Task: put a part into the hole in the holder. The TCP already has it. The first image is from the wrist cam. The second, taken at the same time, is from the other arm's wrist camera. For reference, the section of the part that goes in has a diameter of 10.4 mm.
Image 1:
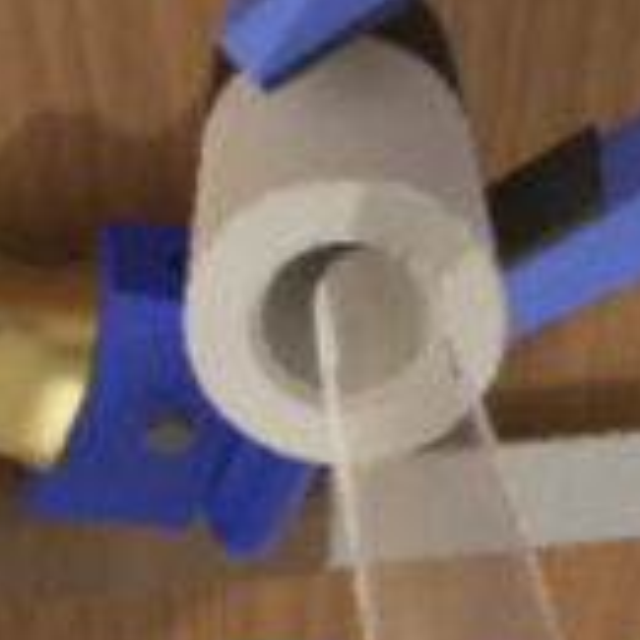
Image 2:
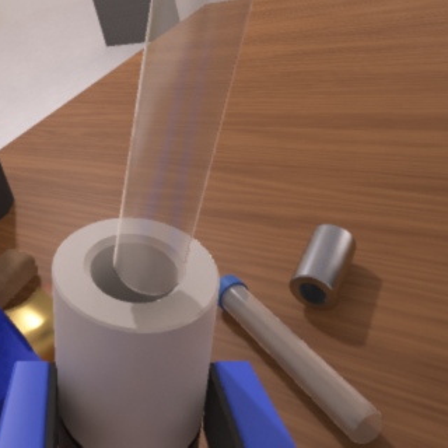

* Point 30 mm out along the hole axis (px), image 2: [141, 89]
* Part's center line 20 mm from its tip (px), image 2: [168, 161]
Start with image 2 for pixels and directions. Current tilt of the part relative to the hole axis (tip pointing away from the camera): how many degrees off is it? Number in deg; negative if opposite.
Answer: 7
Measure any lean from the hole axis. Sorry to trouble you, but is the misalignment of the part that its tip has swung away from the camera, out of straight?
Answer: Yes
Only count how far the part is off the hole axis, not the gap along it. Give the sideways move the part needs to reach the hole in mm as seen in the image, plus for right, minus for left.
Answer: -2.1 mm
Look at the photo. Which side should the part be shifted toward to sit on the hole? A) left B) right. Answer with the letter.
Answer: A
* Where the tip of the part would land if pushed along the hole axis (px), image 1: [376, 284]
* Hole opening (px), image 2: [134, 265]
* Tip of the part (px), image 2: [147, 269]
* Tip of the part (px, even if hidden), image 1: [377, 303]
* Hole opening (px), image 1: [345, 325]
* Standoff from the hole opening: 2.9 mm
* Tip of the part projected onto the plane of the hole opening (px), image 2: [146, 284]
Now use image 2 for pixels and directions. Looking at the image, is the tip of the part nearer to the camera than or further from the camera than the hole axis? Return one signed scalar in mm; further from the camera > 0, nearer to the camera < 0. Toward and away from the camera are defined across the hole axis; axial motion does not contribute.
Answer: -4.0
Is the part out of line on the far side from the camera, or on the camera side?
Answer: On the camera side, 4.0 mm.
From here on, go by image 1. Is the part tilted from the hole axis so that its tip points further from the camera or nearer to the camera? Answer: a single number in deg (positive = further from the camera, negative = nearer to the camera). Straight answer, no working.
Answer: 8
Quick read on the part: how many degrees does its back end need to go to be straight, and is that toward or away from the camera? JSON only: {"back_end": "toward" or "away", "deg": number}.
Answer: {"back_end": "away", "deg": 8}
